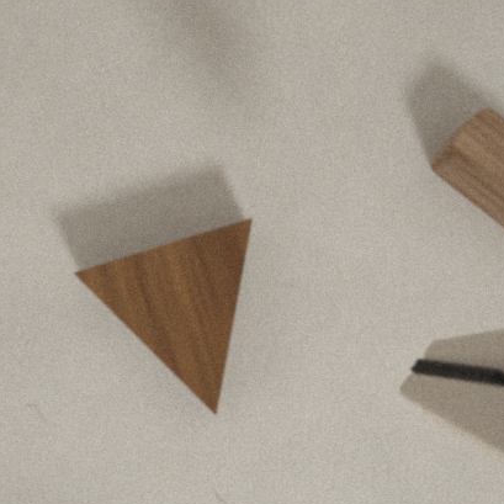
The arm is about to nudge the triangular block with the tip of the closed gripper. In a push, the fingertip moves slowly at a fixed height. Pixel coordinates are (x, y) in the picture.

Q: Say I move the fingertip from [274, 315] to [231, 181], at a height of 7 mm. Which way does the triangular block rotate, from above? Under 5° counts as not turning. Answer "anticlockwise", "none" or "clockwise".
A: anticlockwise
